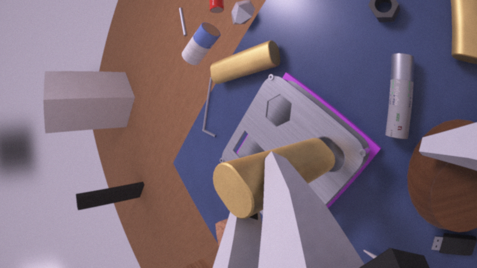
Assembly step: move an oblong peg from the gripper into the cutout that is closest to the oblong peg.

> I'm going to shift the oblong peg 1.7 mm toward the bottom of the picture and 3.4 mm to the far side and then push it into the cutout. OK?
Not yet. That move goes the wrong way. Swing the oblong peg's rear end 4° toward the top of the picture and 4° to the near side, pivoting on its tip. Twist it 5° counterclockwise, as seen from its rear end. Move the oblong peg 1.7 mm toward the bottom of the picture and 3.4 mm to the near side. Then guide it straight in.
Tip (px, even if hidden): (319, 154)
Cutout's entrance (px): (327, 154)
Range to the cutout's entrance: 20.4 cm
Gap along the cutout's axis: 8.7 mm
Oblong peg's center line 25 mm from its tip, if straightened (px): (307, 158)
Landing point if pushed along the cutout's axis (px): (323, 153)
